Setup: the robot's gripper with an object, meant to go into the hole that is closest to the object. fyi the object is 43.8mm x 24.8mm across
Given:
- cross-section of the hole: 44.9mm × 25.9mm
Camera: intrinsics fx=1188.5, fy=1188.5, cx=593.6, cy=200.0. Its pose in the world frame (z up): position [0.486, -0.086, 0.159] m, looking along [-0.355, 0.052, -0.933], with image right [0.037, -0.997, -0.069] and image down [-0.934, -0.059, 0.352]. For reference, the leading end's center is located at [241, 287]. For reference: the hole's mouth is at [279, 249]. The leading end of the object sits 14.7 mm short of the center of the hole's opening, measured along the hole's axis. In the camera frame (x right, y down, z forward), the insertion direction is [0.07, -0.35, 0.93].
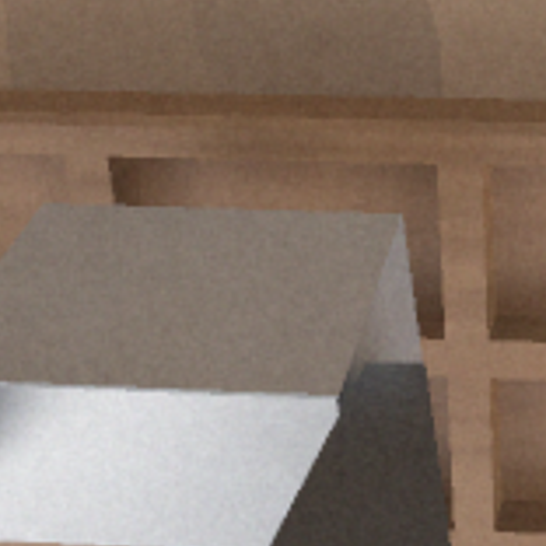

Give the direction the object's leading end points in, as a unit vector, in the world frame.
[0.26, 0.00, -0.97]
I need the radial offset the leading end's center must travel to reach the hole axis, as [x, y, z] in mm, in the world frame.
[-1.1, 0.0, 0.0]
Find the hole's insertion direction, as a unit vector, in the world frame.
[0.00, 0.00, -1.00]
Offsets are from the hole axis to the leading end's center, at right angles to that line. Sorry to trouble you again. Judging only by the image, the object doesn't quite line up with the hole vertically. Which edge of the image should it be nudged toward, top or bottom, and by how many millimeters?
Bottom, 1 mm
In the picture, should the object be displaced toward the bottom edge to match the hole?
Yes
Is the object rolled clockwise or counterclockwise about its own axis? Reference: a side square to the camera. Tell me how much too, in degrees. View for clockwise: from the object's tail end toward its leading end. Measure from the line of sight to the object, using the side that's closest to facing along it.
counterclockwise, 30 deg
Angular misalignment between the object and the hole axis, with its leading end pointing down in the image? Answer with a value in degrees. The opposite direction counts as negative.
-15
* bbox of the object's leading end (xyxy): [44, 201, 423, 366]
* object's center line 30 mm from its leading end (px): [151, 470]
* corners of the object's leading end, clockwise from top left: [44, 201], [402, 212], [423, 366], [98, 353]
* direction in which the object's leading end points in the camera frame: [0.07, -0.58, 0.81]
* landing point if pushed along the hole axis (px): [278, 242]
